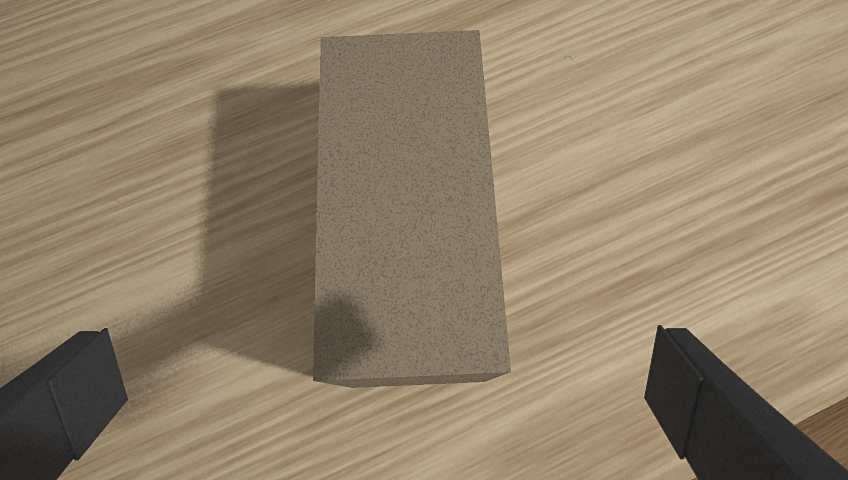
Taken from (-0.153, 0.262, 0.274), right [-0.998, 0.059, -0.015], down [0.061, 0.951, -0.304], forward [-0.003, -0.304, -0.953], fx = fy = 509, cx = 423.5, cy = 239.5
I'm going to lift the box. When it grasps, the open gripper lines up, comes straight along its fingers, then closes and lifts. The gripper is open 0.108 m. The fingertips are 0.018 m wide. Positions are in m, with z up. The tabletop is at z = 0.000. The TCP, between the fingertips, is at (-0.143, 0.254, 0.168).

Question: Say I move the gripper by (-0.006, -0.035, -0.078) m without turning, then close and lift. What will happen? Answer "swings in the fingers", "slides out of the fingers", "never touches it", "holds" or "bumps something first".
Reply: holds

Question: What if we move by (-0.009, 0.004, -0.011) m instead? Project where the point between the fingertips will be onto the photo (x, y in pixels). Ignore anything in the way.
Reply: (426, 382)

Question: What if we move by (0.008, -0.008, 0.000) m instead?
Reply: (340, 326)
